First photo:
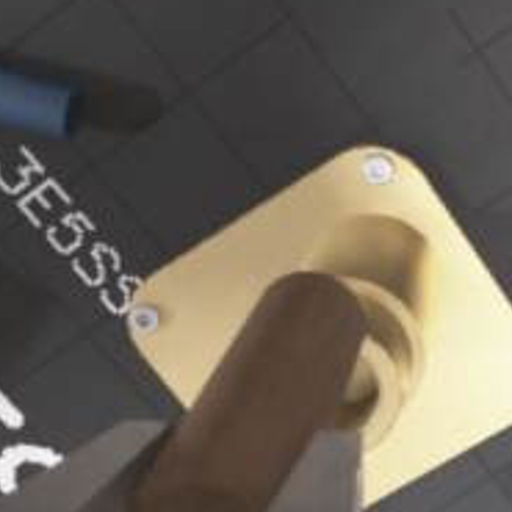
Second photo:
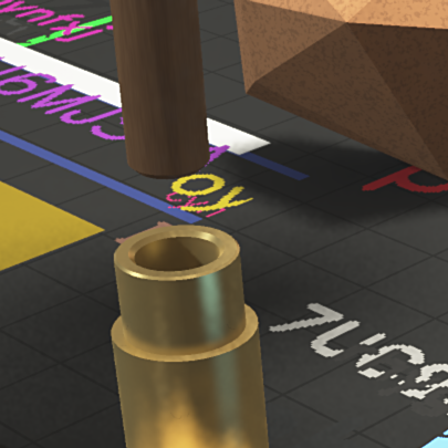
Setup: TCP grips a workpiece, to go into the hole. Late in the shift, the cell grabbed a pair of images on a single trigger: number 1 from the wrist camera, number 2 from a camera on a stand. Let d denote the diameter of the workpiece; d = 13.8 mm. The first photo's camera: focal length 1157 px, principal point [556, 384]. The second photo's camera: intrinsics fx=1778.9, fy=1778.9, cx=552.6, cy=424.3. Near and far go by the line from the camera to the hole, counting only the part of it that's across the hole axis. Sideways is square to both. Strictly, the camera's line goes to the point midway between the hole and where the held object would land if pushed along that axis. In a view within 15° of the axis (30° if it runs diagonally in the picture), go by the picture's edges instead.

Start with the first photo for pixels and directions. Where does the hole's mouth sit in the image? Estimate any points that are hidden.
[327, 394]

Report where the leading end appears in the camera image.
[312, 320]

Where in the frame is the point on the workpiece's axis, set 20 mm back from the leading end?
[281, 384]

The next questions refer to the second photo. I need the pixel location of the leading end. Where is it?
[169, 165]

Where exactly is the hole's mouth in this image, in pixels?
[176, 250]

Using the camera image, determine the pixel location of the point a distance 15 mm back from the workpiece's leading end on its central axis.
[161, 81]

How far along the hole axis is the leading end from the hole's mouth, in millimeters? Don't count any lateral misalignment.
9 mm

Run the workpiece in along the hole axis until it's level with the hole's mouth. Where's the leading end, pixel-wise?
[174, 215]

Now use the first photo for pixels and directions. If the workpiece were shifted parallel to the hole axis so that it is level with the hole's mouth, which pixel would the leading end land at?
[325, 296]

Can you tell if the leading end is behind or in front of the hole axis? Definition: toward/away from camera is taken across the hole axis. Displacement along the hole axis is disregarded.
In front
